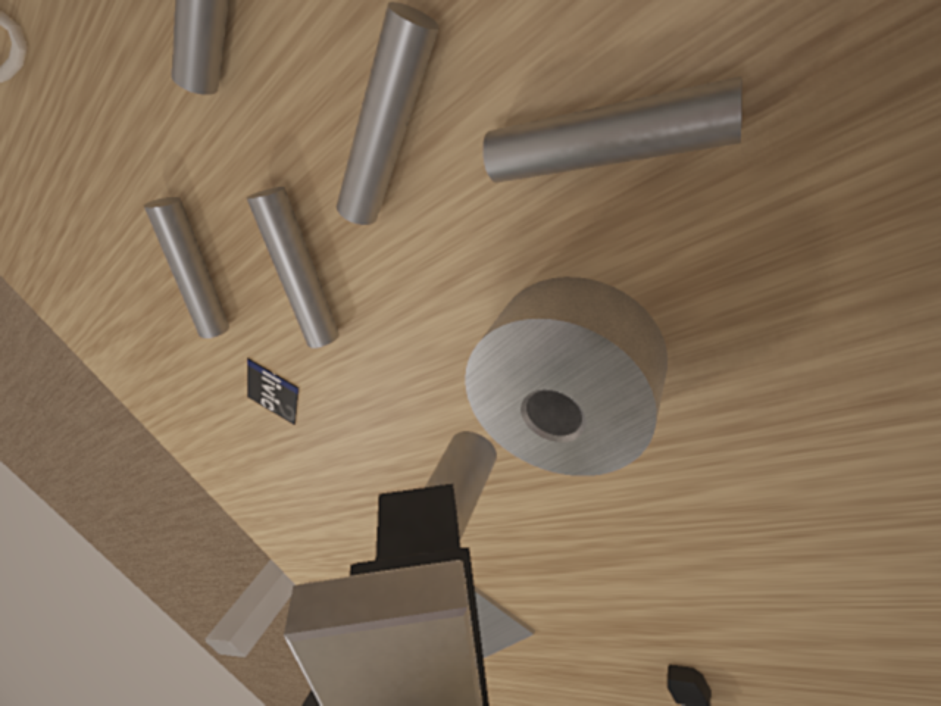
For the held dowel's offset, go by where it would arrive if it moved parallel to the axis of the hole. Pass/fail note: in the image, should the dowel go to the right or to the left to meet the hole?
To the right
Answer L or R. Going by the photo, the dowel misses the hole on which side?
L
